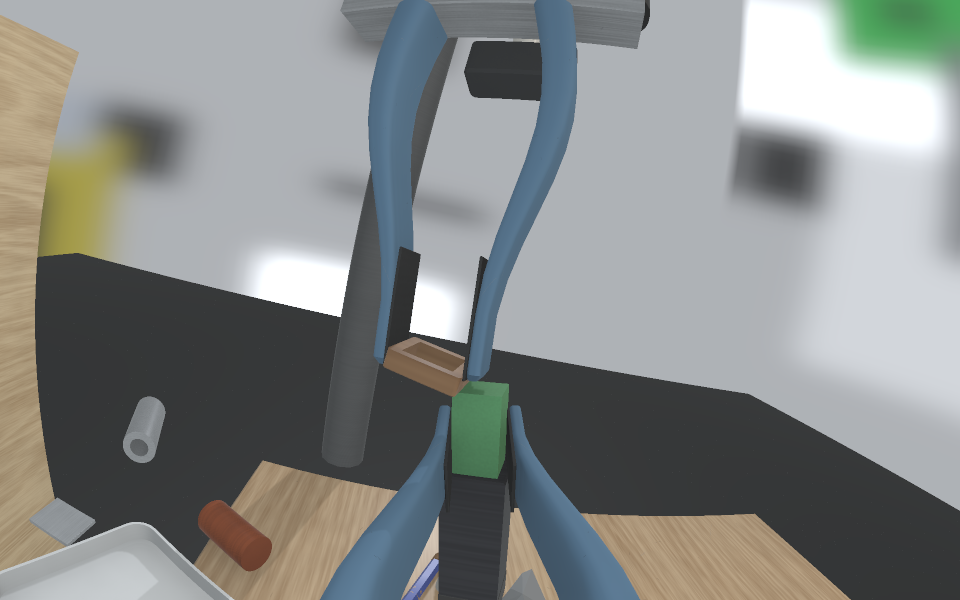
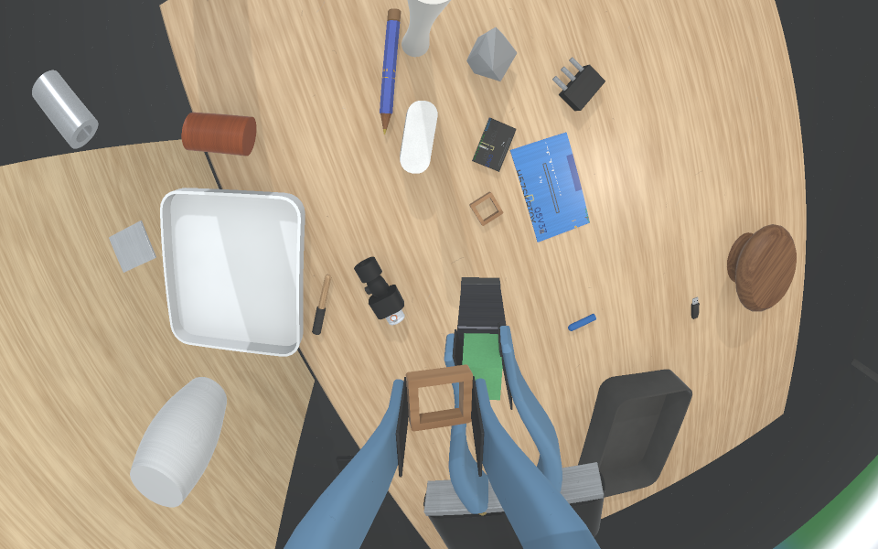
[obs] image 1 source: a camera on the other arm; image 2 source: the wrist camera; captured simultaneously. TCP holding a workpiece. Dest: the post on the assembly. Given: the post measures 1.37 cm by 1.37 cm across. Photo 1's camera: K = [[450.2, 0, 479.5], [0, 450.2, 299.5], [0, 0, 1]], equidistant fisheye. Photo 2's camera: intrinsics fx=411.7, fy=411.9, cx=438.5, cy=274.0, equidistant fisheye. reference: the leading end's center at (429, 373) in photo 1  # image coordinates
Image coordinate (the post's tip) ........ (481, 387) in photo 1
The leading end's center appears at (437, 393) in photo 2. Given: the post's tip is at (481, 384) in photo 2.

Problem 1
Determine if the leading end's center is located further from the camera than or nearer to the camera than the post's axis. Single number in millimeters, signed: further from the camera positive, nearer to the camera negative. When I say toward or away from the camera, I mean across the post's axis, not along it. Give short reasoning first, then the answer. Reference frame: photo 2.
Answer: Photo 2: leading end at (437, 393), post at (481, 384)
Photo 1: leading end at (429, 373), post at (481, 387)
Let g be the gap along the axis, d the offset away from photo 2's camera, and s the offset to the right in photo 2
s ≈ -14.8 mm
In photo 2 it looks 3.2 mm out along the axis: 0.58 g + 0.81 d + 0.07 s = 3.2
In photo 1 it looks 3.4 mm out along the axis: 0.96 g - 0.27 d - 0.06 s = 3.4
Solving: g = 3.4 mm, d = 2.8 mm
Answer: 2.8

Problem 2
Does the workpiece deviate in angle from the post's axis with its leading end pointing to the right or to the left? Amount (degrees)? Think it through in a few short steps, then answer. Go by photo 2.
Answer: Leading end at (437, 393)
10 mm back along its center line: (444, 411)
If it were straight, that would be at (435, 411)
The difference has a component of 9.3 px to the right
At about 3.1 px/mm, that's 9.3 / 3.1 = 3.0 mm
Its tail end leans asin(3.0 / 10) = 17° that way, so its leading end points to the left
Answer: Left, 17°

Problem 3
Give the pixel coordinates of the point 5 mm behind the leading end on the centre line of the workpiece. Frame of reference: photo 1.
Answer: (434, 357)

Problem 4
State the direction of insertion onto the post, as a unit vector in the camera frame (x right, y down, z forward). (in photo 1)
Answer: [-0.04, 1.00, 0.08]

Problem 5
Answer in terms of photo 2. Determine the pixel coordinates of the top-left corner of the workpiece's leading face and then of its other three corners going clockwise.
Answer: (405, 371), (468, 363), (467, 413), (408, 421)

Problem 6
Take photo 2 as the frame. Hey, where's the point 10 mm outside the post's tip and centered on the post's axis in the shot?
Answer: (481, 401)

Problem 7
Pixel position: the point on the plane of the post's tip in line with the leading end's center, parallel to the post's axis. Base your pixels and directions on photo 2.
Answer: (438, 388)

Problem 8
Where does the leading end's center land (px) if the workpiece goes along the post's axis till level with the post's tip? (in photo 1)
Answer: (429, 384)
